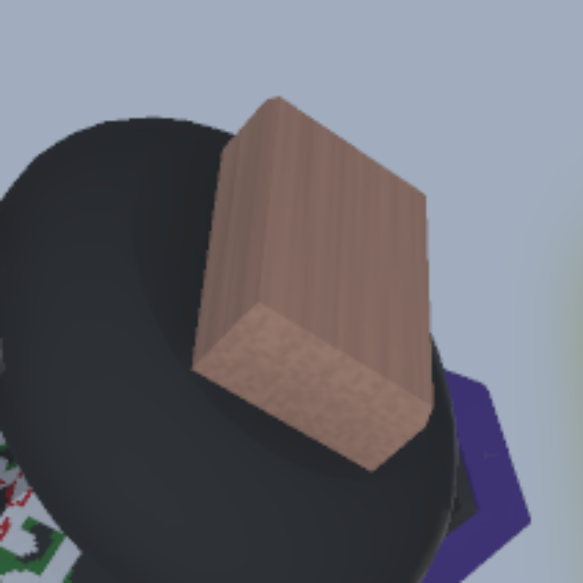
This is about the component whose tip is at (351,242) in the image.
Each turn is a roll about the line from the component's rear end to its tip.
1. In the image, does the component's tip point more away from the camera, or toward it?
Toward
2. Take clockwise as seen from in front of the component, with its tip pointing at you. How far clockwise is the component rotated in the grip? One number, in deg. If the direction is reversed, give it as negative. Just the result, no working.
16
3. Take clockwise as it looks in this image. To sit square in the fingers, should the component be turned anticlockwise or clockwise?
Anticlockwise
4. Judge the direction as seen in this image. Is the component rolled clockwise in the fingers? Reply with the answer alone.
Yes
